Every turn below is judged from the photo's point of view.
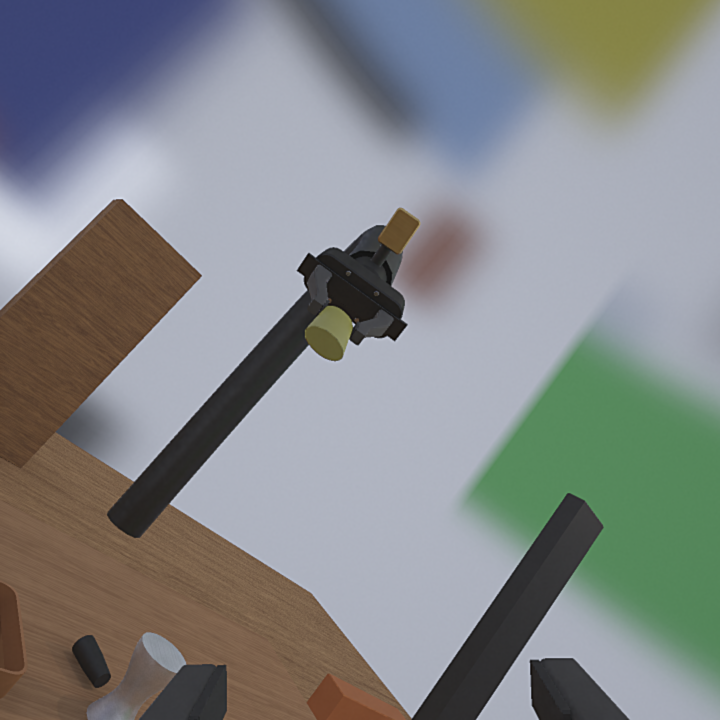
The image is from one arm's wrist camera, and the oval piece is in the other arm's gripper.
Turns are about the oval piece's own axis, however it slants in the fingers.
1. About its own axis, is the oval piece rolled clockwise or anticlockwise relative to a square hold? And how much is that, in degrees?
Clockwise, 5.5°
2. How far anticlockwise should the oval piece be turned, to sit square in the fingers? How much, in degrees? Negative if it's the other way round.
5.5
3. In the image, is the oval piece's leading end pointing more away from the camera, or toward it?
Toward
